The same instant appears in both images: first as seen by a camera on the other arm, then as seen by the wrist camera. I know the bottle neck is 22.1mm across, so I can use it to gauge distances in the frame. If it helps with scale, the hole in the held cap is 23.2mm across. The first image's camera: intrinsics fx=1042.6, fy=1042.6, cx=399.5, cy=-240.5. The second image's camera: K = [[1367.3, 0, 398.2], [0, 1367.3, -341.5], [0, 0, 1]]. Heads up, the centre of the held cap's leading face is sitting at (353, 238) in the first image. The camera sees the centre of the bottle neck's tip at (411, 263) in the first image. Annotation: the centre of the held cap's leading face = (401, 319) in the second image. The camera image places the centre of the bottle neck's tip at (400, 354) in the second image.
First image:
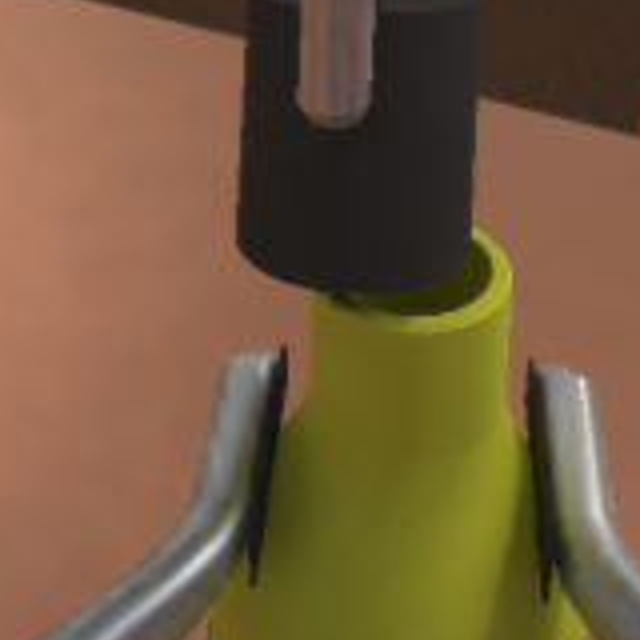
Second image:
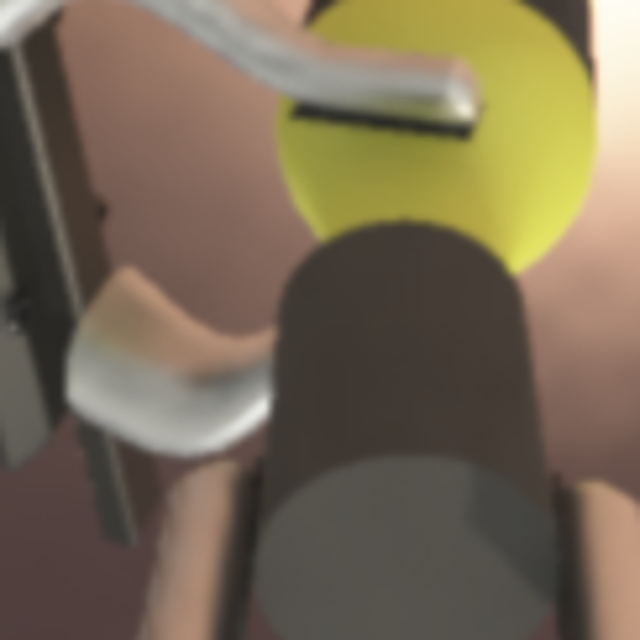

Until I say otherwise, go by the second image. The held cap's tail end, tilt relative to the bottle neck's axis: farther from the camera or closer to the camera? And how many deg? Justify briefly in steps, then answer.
If it were straight, the held cap would be seen about 45° from end-on
It's seen about 44° from end-on
Its tail end leans 45 - 44 = 1° closer to the camera, so its leading end points farther from the camera
So: Closer, 1 degree
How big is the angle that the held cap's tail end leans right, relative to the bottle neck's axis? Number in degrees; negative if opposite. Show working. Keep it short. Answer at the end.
Leading end at (401, 319)
20 mm back along its center line: (405, 489)
If it were straight, that would be at (374, 489)
The difference has a component of 30.5 px right
At about 11.07 px/mm, that's 30.5 / 11.07 = 2.8 mm
Its tail end leans asin(2.8 / 20) = 8° that way, so its leading end points left
So: 8
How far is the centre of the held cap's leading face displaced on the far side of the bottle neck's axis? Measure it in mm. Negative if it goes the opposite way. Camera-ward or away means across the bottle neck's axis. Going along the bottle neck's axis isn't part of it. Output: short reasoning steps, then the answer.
The second image: leading end at (401, 319), bottle neck at (400, 354)
The first image: leading end at (353, 238), bottle neck at (411, 263)
Let g be the gap along the axis, d the offset away from the second image's camera, and s the offset to the right in the second image
s ≈ -0.5 mm
In the second image it looks -3.2 mm out along the axis: 0.72 g + 0.69 d = -3.2
In the first image it looks -6.6 mm across the axis (right is positive): 0.97 d + 0.24 s = -6.6
Solving: g = 2.0 mm, d = -6.7 mm
So: -6.7
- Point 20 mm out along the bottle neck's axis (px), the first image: (418, 91)
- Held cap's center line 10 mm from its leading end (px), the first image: (358, 148)
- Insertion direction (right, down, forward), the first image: [-0.04, 0.99, 0.12]
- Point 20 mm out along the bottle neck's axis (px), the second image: (374, 524)
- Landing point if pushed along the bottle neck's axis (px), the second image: (403, 305)
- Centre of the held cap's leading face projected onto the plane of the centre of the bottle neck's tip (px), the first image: (353, 254)
